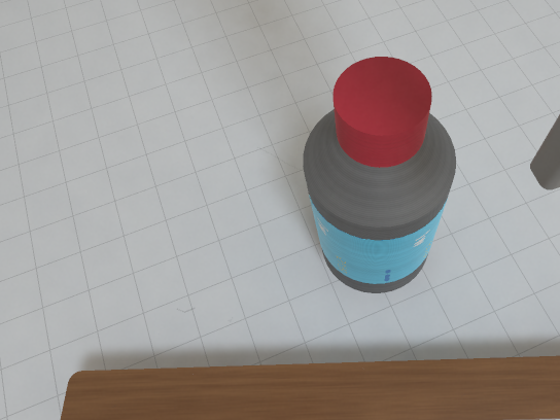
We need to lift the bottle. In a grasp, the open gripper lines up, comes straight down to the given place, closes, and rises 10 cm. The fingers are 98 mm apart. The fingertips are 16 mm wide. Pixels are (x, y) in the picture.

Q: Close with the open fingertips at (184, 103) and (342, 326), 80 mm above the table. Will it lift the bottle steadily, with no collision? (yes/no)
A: no
